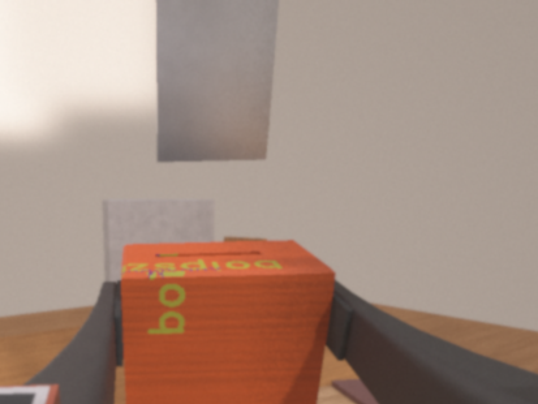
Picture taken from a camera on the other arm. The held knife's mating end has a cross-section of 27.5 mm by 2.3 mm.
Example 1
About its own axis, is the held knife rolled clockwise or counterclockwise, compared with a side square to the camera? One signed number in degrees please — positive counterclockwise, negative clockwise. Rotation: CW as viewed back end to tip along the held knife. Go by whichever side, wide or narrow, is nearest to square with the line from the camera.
9

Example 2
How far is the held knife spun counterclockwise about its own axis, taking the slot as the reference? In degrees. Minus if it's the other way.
0
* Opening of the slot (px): (208, 253)
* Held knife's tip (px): (211, 160)
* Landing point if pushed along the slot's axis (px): (208, 253)
